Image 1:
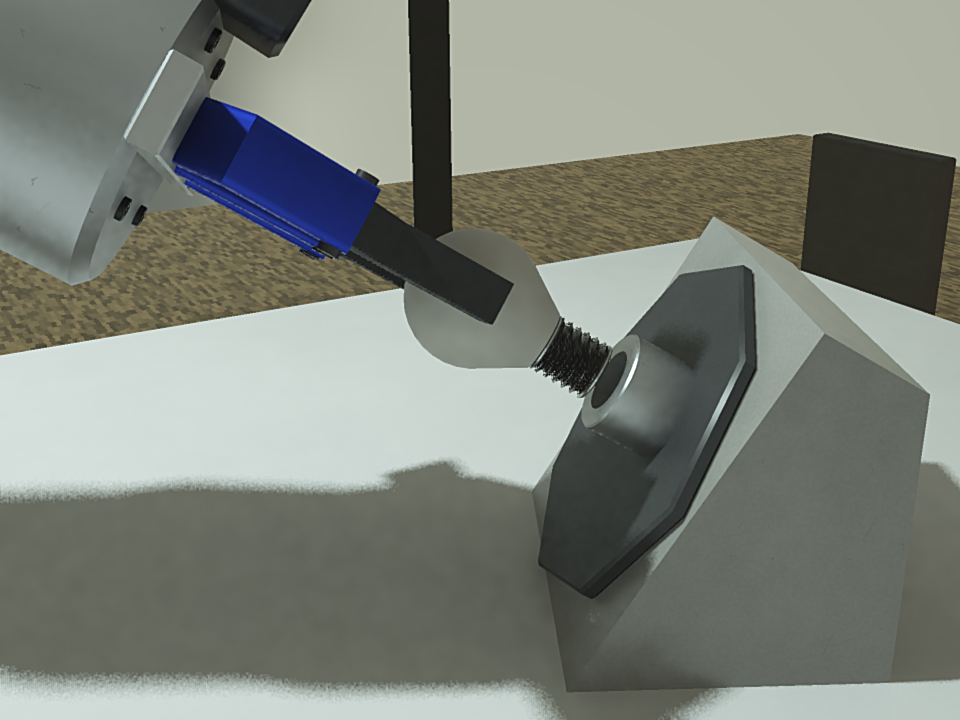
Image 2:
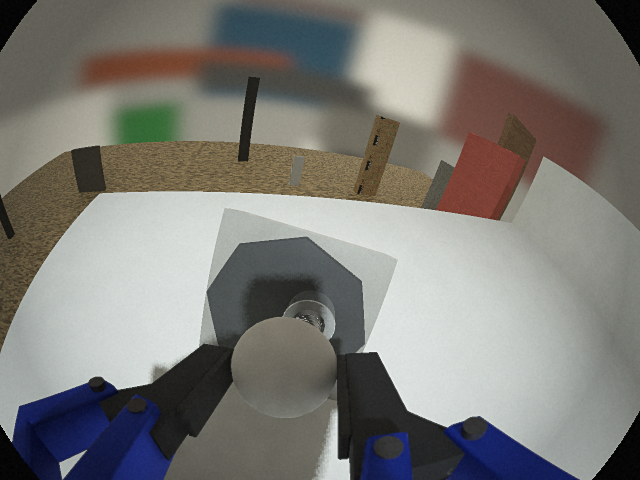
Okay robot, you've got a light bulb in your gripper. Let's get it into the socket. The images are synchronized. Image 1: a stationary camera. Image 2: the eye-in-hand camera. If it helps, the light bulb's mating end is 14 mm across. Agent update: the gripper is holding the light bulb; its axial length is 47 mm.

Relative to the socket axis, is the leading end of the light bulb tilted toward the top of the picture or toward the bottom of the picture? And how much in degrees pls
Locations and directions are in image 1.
2.6° down

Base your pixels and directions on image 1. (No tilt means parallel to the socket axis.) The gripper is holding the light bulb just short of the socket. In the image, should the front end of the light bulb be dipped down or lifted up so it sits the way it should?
up

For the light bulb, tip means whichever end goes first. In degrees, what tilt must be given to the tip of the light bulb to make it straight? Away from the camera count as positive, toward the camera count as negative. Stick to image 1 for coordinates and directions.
+6.4°
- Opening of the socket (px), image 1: (608, 379)
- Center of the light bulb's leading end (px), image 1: (596, 373)
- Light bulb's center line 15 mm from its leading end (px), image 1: (539, 338)
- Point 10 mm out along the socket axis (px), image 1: (570, 359)
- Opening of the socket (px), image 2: (308, 325)
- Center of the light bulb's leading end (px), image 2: (307, 328)
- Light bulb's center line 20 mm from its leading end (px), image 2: (294, 349)
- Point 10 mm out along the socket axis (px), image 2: (305, 335)
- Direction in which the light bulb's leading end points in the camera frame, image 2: [0.17, 0.00, 0.98]
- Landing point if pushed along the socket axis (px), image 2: (308, 325)
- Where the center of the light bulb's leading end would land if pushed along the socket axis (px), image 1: (608, 379)
